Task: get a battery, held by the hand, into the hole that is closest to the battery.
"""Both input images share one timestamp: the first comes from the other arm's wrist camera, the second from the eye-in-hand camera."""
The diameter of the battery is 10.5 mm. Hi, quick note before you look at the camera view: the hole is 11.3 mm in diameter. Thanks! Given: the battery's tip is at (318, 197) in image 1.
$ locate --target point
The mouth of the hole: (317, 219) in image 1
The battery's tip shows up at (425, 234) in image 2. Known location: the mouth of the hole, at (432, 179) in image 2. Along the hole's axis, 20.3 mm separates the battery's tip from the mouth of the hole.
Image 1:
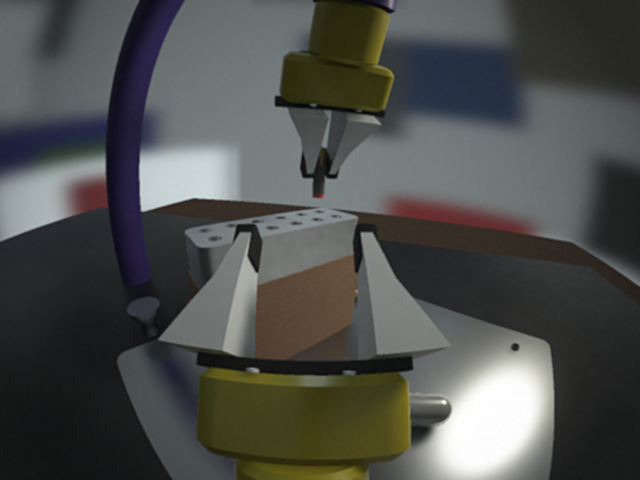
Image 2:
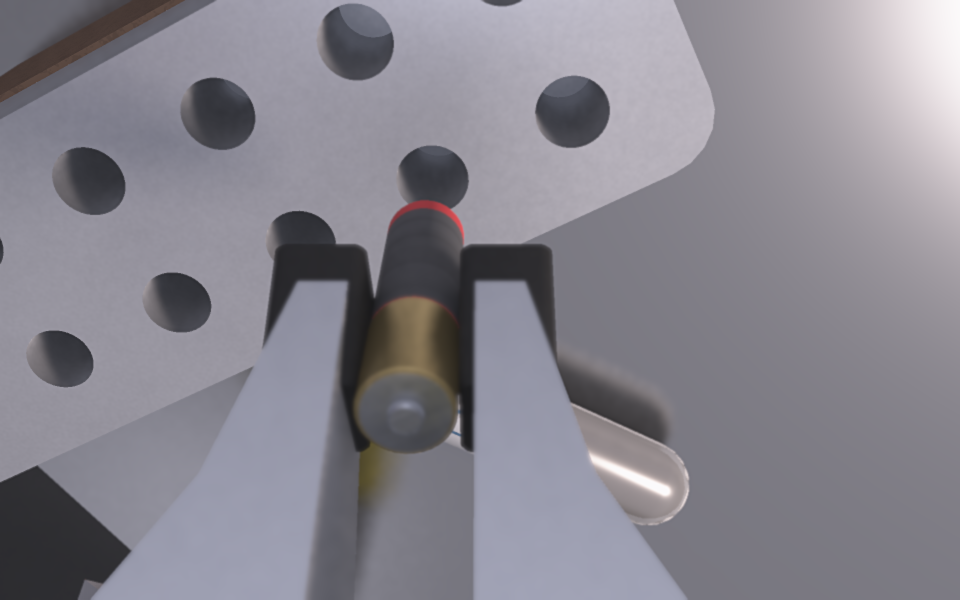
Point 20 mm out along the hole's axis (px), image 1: (318, 197)
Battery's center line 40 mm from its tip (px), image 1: (320, 151)
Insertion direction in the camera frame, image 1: [-0.04, 0.95, 0.31]
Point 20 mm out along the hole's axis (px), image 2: (426, 232)
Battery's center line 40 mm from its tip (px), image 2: (408, 391)
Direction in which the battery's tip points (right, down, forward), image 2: [0.00, -0.46, 0.89]
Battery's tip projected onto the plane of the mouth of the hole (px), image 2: (431, 181)
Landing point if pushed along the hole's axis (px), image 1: (317, 219)

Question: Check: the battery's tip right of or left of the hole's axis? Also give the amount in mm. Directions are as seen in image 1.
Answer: 0.0 mm

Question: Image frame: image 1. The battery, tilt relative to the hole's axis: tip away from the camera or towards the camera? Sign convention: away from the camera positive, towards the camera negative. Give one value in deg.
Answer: 0

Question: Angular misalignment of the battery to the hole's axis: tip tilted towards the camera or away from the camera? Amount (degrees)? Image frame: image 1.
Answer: 0°

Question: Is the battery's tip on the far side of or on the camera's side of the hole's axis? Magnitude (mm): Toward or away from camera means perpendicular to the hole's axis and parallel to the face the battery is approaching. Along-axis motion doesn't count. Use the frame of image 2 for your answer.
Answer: Far side, 0.3 mm

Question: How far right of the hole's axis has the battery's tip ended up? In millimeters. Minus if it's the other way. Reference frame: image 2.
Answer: -0.1
